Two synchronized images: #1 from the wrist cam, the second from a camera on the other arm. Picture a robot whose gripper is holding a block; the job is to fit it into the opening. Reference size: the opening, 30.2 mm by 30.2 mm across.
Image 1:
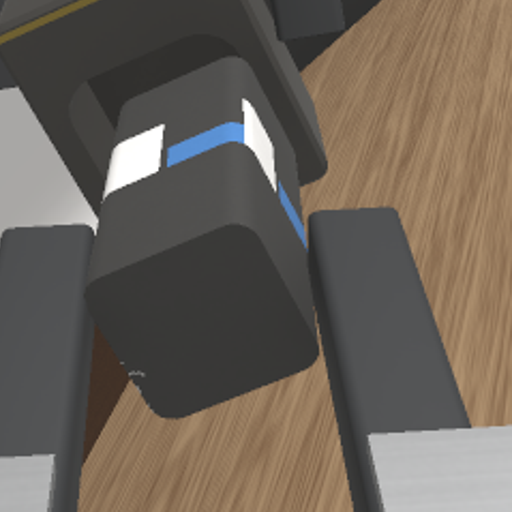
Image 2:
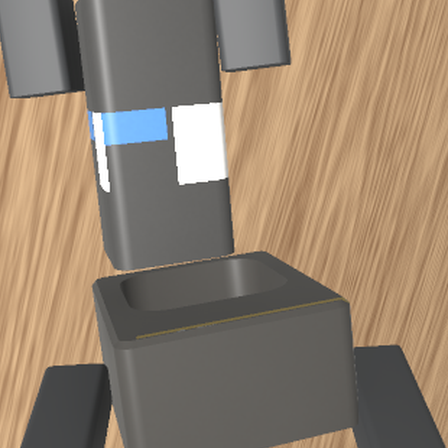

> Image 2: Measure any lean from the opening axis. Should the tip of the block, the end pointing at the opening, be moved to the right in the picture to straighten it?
Yes
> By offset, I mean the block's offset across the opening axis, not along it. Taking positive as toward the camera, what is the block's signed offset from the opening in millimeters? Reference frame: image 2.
+2.0 mm
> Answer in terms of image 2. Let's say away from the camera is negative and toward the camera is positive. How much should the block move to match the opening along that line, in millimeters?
-2.0 mm
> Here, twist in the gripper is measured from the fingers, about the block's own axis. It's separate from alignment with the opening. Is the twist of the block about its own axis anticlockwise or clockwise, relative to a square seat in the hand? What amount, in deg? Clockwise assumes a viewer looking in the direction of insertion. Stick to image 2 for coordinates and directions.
24° anticlockwise
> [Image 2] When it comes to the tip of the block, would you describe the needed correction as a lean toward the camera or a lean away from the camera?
Toward
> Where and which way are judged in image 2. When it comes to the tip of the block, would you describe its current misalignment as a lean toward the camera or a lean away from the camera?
Away
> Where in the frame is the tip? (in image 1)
(208, 136)
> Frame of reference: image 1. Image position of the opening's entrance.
(177, 131)
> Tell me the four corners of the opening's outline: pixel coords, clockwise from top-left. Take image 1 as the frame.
(54, 94), (222, 20), (297, 168), (137, 234)
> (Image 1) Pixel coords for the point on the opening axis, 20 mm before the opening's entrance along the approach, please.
(177, 197)
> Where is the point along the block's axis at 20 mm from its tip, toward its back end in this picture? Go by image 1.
(206, 203)
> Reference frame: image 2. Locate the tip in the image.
(167, 250)
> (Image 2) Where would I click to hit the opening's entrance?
(200, 281)
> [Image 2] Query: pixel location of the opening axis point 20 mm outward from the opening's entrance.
(187, 182)
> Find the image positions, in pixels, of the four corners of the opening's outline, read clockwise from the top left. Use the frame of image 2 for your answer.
(115, 278), (251, 255), (297, 285), (134, 315)
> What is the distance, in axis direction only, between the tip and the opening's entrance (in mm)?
7.7
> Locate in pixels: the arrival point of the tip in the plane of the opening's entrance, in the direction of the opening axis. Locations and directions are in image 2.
(171, 288)
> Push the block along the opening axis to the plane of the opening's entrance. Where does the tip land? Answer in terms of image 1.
(207, 113)
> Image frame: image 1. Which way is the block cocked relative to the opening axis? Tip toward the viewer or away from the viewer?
Away
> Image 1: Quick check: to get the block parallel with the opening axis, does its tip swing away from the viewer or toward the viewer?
Toward
